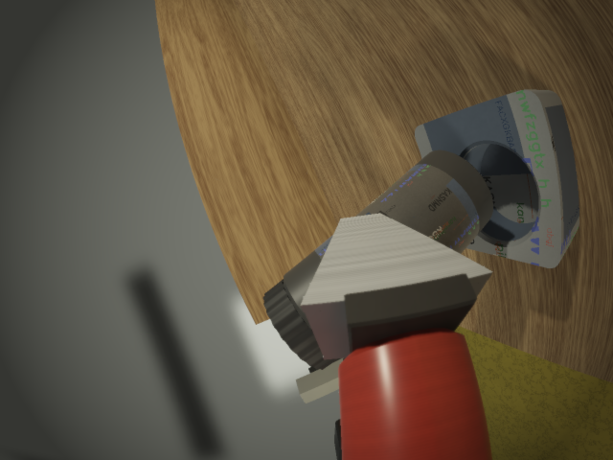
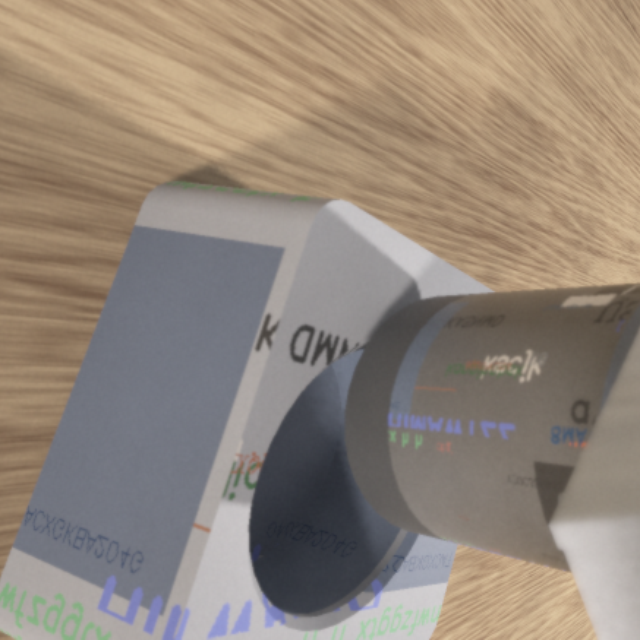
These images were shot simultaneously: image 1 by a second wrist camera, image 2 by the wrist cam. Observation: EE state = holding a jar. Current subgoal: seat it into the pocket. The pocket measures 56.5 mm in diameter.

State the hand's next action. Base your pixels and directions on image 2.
Tilt the jar's back end 5 deg down in the image and 18 deg away from the camera, pivoting on its leading end. Move the jar 18.1 mm down in the image and 6.7 mm towards the camera. Then guide it straight in.
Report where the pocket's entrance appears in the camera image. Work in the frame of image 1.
(492, 196)
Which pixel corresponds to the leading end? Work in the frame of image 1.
(458, 187)
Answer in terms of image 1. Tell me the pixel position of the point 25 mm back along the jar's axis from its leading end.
(431, 214)
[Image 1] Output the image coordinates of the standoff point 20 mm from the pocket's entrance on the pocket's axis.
(473, 208)
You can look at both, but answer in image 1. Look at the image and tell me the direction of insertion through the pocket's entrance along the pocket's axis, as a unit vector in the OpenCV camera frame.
[0.91, -0.39, 0.17]
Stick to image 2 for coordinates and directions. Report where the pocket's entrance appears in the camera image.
(363, 480)
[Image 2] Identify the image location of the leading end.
(440, 411)
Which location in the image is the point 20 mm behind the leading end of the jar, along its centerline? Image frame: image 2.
(505, 417)
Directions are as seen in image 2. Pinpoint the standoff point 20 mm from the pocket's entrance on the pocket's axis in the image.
(442, 504)
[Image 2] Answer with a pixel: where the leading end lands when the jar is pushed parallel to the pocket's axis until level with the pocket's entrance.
(407, 403)
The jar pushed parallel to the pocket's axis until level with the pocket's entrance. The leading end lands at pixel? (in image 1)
(466, 183)
